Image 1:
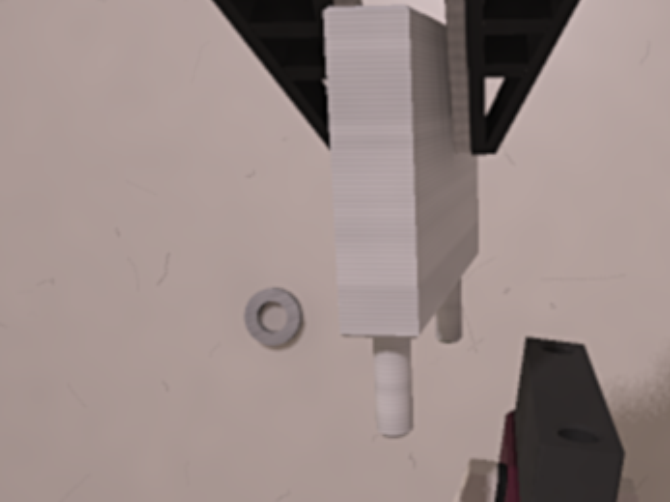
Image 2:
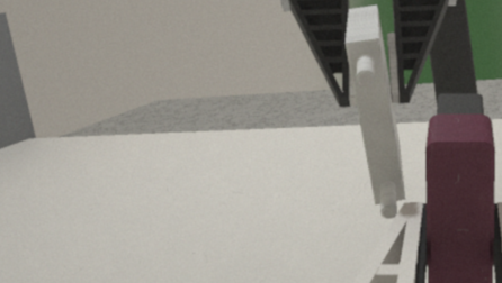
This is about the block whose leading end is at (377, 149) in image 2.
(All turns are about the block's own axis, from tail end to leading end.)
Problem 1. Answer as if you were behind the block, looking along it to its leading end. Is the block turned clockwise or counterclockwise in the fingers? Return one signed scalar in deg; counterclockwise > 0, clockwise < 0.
-6.5
